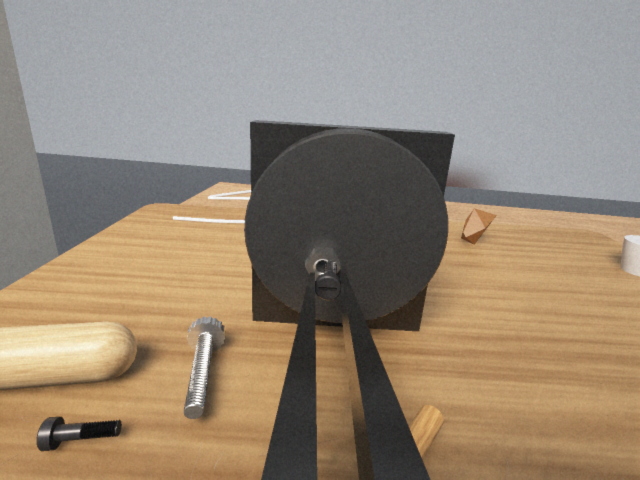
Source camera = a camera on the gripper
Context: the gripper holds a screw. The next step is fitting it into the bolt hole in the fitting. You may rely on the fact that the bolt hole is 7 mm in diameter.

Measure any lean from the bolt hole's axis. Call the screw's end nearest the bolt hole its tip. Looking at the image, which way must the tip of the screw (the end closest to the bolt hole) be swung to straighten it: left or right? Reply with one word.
left

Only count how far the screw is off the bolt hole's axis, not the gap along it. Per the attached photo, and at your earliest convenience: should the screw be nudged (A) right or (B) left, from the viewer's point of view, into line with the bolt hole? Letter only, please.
B

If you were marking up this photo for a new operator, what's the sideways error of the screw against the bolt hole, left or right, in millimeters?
Right, 4 mm

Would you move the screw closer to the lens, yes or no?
No

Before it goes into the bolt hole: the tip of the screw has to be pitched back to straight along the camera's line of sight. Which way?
Toward the lens

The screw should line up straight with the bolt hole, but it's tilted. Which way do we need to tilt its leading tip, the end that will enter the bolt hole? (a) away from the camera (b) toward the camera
b
